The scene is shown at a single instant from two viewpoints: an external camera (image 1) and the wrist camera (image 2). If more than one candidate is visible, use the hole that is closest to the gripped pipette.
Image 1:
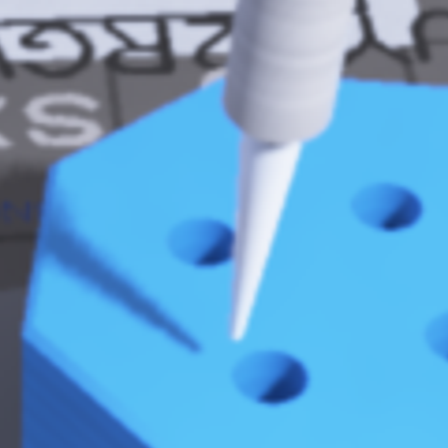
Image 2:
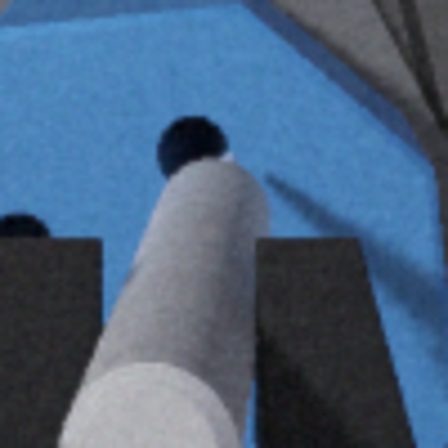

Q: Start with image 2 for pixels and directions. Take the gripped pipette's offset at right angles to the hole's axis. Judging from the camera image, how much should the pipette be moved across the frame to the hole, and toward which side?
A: 3 mm toward the left

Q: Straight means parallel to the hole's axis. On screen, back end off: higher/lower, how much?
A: Higher, 2°

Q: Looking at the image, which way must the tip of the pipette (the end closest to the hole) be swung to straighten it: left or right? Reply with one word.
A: left

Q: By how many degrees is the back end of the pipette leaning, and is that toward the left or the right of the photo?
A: 4°, toward the left.
